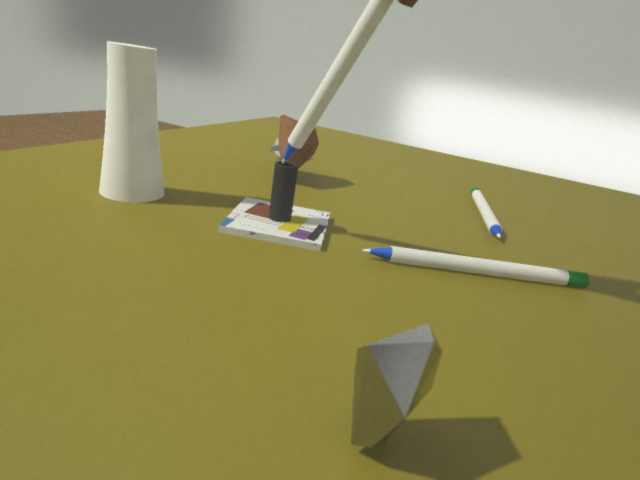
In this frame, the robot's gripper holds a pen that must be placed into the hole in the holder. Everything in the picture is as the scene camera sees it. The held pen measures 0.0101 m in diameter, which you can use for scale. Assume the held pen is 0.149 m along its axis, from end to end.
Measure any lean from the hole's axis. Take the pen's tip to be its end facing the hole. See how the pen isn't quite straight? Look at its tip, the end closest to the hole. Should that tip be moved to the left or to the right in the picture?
Right
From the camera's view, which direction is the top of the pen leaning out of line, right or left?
Right
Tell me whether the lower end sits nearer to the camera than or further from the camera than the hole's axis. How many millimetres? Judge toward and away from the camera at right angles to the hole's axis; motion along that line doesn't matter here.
Can't tell exactly from this view: probably between 7.0 mm nearer and 6.0 mm further. A closer look or another angle would help.
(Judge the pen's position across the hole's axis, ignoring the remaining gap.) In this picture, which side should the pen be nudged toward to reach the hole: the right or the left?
It should be nudged toward the right.
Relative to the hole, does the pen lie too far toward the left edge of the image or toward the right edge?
It lies too far toward the left edge.
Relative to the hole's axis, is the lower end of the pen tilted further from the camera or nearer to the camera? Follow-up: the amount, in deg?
further, 21 deg
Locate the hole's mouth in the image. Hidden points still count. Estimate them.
(286, 164)
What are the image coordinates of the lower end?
(282, 163)
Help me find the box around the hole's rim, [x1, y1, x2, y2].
[278, 161, 295, 166]
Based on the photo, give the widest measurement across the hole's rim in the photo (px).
17 px
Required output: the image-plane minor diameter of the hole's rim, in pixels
4 px
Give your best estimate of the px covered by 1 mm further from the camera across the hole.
0.3
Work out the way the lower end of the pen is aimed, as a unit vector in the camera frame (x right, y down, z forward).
[-0.49, 0.62, 0.61]
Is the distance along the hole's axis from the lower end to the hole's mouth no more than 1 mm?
yes
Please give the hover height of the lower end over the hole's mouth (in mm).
0.4 mm
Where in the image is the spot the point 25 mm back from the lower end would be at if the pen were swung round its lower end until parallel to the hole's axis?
(287, 125)
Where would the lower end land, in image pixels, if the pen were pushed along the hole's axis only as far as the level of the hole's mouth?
(282, 164)
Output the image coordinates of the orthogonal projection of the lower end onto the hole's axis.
(286, 163)
